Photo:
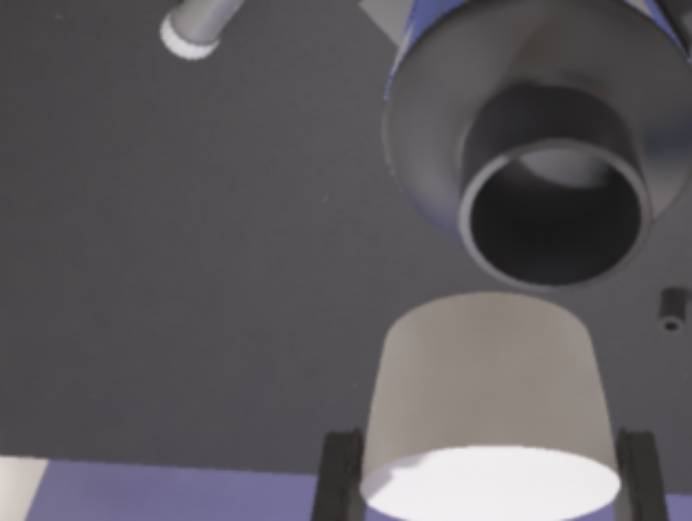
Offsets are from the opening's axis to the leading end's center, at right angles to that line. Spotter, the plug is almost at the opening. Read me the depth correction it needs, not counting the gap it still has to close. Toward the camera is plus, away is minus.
-7 mm
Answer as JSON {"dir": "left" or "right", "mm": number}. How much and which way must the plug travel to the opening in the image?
{"dir": "right", "mm": 13}
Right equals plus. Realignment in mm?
13 mm
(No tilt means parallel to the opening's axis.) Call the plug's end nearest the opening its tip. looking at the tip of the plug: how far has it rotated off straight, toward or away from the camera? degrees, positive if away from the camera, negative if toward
-13°
